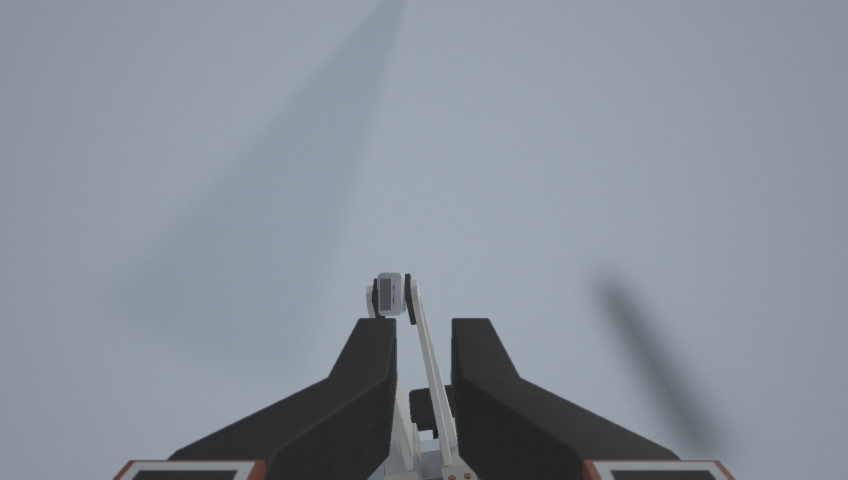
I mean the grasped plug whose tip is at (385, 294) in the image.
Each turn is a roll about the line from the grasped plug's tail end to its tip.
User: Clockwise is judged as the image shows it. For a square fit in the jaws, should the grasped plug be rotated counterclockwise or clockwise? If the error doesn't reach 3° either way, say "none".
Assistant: counterclockwise

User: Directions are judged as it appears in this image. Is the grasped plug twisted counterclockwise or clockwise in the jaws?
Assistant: clockwise

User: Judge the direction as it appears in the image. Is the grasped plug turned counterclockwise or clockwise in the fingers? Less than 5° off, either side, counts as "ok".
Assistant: clockwise

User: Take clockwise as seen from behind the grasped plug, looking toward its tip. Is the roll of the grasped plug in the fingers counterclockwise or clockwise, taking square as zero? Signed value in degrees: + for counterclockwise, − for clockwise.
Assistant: +7
